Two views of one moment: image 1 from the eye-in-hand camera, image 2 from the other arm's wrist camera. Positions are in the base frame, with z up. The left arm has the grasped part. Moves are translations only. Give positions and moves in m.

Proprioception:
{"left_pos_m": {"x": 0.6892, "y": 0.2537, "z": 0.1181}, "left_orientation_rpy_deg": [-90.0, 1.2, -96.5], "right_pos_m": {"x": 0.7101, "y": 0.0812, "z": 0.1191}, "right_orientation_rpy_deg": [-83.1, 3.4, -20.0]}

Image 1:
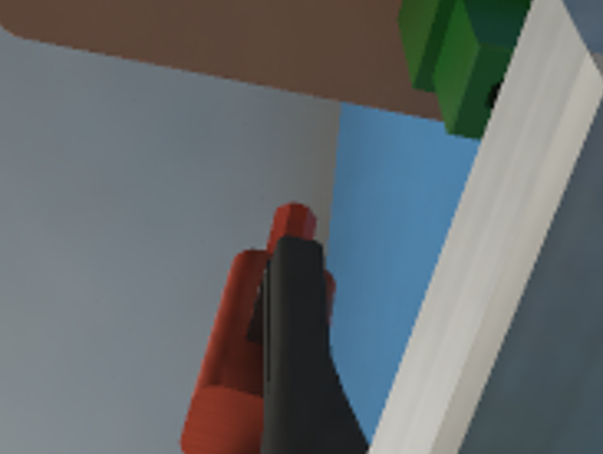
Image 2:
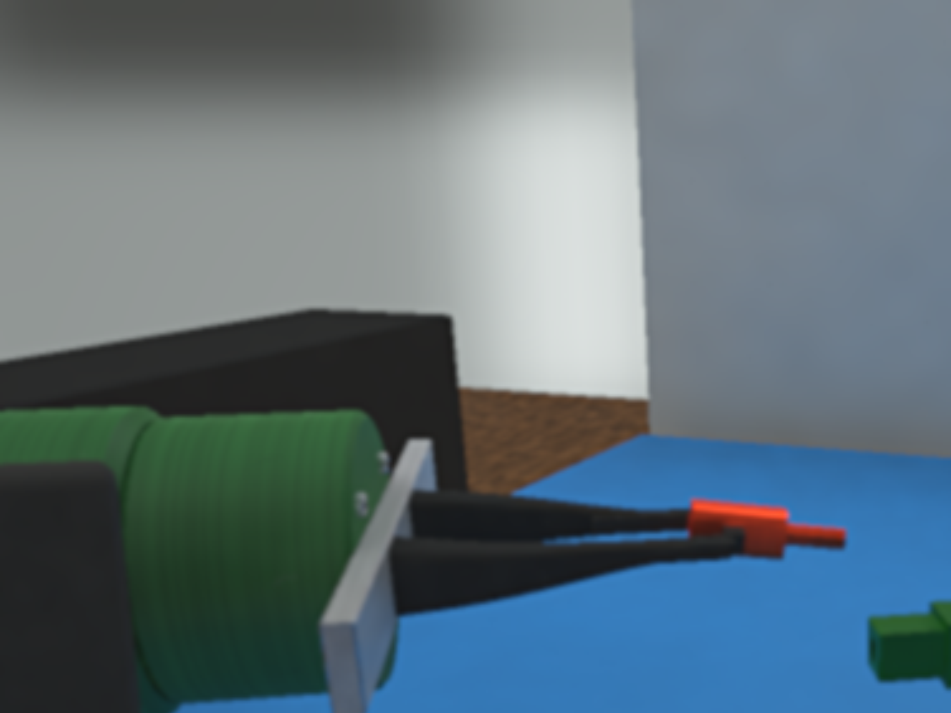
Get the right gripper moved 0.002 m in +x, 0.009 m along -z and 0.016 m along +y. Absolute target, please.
{"x": 0.7121, "y": 0.0972, "z": 0.1101}
